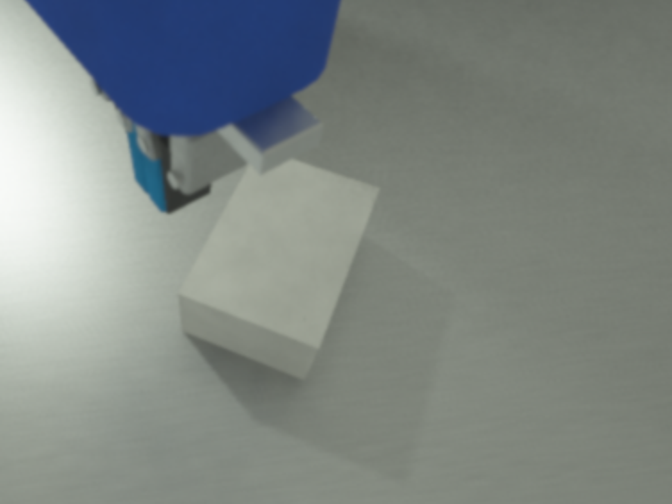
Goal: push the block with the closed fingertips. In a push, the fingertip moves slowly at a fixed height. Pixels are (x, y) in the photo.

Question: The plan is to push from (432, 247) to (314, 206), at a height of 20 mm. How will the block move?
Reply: It slides, and turns counterclockwise by about 40° (seen from above).
